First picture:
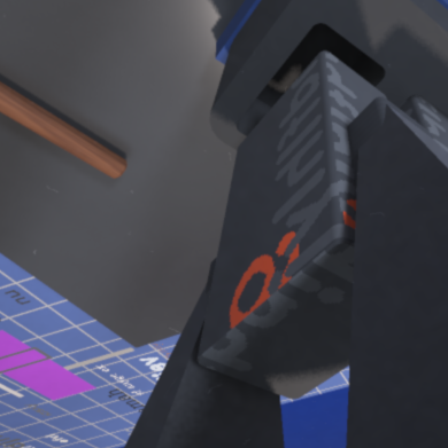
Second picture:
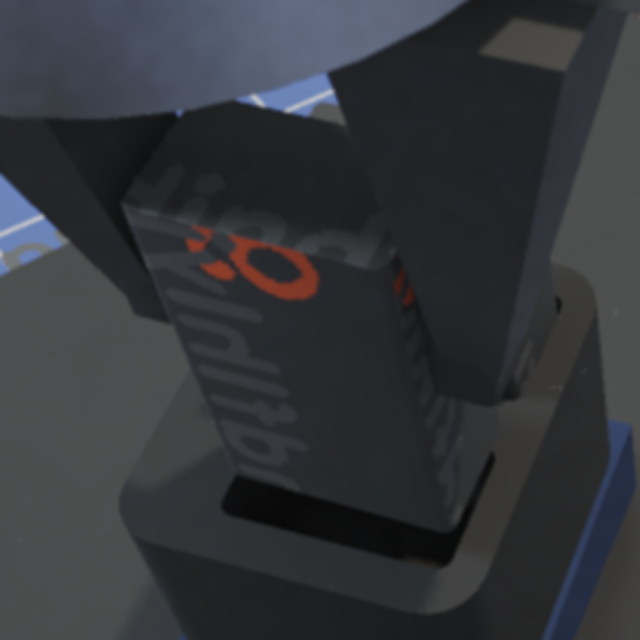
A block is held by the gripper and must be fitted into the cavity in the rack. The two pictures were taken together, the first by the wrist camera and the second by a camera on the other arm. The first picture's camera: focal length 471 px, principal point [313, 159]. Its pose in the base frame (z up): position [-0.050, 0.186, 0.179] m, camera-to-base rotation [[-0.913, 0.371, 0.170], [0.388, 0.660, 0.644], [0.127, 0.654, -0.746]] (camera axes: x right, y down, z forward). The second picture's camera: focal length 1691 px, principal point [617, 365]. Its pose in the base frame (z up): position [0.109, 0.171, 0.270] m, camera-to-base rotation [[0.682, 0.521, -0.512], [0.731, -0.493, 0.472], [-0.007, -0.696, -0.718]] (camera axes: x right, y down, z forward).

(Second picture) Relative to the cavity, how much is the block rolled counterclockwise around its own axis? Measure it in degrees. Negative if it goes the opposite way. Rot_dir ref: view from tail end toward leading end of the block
-1.4
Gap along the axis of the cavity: 6.9 mm
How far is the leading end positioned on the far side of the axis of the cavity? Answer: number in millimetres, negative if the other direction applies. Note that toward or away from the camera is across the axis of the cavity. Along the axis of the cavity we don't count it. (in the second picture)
0.2
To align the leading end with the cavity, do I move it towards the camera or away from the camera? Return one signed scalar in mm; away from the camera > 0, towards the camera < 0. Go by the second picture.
-0.2
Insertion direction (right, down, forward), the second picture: [0.05, 0.60, 0.80]
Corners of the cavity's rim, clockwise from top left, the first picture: [318, 18], [389, 71], [299, 167], [232, 127]
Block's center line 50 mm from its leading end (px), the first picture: [313, 296]
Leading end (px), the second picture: [367, 448]
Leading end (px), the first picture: [309, 124]
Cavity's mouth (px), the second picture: [358, 480]
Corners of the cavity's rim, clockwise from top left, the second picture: [277, 395], [500, 450], [447, 573], [215, 512]
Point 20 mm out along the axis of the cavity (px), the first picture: [309, 146]
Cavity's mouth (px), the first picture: [308, 100]
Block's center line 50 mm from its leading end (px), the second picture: [297, 213]
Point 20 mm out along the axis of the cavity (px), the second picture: [333, 401]
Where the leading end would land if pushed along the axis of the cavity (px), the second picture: [375, 474]
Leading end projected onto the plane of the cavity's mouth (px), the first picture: [309, 109]
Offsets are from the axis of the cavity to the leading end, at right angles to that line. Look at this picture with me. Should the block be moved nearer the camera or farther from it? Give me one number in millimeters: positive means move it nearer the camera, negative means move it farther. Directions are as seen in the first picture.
+2.6 mm
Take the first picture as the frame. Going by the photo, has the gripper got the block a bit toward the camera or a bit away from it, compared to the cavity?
A bit away from the camera, 2.6 mm.
